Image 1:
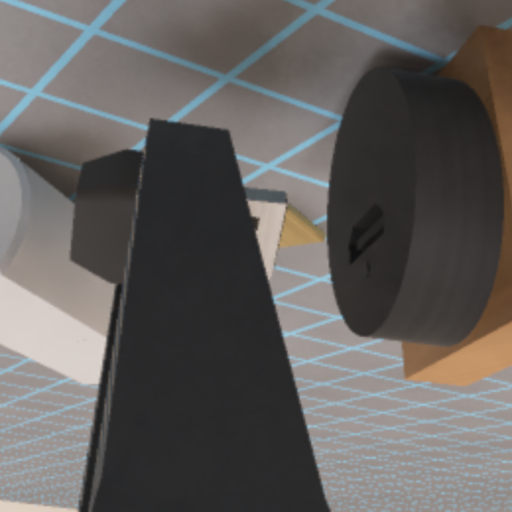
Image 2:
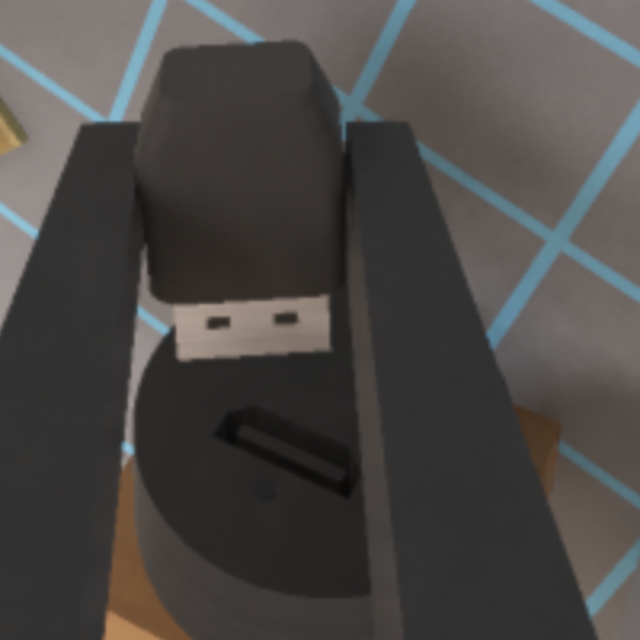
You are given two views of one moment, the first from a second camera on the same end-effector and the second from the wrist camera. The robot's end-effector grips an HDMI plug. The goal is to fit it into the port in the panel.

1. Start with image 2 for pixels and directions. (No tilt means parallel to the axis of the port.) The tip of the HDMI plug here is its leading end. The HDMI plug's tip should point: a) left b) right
a
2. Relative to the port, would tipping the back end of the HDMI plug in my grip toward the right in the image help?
Yes
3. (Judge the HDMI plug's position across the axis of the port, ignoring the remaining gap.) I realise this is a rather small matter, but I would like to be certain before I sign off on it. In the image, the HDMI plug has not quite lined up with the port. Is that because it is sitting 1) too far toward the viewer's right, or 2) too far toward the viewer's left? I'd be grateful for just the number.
2
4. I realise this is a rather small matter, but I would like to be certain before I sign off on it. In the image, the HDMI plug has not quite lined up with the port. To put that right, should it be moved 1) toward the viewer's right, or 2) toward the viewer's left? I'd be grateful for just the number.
1
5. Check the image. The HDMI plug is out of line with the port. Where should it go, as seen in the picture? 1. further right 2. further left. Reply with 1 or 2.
1
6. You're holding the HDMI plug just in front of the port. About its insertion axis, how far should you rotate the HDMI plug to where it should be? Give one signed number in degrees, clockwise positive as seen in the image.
+28°
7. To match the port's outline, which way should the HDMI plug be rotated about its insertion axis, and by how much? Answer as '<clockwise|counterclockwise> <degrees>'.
clockwise 28
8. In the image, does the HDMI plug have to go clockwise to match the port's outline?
Yes.
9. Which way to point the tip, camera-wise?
Away from the camera.
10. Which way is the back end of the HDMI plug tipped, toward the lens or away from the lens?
Away from the lens
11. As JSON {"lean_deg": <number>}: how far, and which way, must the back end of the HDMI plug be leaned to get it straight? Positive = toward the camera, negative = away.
{"lean_deg": 2}
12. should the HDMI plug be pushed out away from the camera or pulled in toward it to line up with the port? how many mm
pulled in toward the camera, 1.7 mm
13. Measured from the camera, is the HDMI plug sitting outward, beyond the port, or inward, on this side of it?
Outward
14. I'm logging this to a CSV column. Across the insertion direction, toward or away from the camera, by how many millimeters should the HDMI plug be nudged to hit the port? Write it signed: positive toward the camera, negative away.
1.7
